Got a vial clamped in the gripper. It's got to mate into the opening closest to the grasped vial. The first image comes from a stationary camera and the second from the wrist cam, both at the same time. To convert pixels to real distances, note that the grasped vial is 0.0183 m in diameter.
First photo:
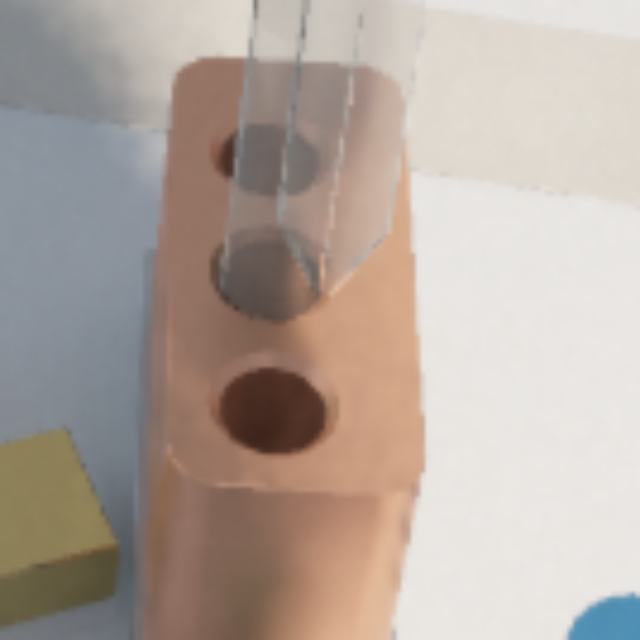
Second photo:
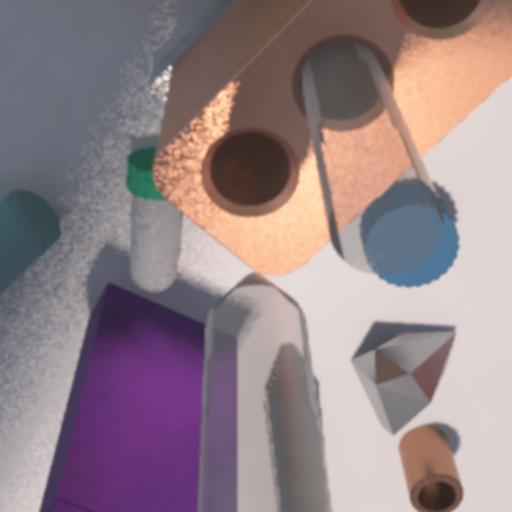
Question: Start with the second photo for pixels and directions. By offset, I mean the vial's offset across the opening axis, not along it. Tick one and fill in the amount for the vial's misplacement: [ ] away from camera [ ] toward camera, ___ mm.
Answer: Away from camera, 6.7 mm

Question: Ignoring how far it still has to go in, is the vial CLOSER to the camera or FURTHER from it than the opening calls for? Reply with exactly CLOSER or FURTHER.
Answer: FURTHER
